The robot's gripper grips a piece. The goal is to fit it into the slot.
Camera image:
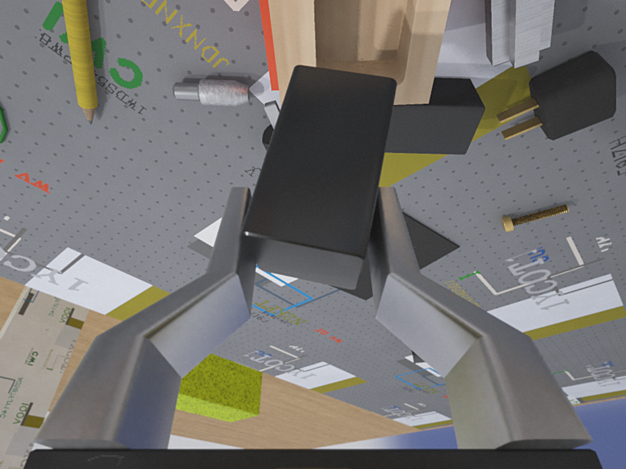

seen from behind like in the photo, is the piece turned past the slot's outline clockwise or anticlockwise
clockwise
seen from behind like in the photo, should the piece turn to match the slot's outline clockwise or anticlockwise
anticlockwise
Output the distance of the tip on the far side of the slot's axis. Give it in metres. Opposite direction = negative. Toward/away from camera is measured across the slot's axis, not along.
0.0091
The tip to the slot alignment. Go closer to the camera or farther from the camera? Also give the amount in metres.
Closer, 0.0091 m
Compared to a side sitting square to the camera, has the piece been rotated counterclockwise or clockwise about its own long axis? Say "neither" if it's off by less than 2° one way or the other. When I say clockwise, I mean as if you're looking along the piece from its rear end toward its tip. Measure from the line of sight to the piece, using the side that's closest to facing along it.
Counterclockwise
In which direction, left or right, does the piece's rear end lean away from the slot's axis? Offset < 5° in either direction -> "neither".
Left
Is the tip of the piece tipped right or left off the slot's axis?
Right
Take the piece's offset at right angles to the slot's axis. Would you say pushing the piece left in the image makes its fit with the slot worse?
Yes
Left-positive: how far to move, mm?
-8.6 mm
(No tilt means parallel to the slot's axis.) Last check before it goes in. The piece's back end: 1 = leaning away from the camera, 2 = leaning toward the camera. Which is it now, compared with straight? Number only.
1
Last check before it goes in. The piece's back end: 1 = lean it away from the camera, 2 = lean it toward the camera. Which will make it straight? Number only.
2
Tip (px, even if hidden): (343, 107)
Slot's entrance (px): (362, 42)
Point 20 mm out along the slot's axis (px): (369, 75)
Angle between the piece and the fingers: 20°
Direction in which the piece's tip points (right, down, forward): [0.22, -0.90, 0.37]
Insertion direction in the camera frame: [0.00, -0.78, 0.63]
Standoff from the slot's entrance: 0.0186 m
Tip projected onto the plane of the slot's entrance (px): (340, 75)
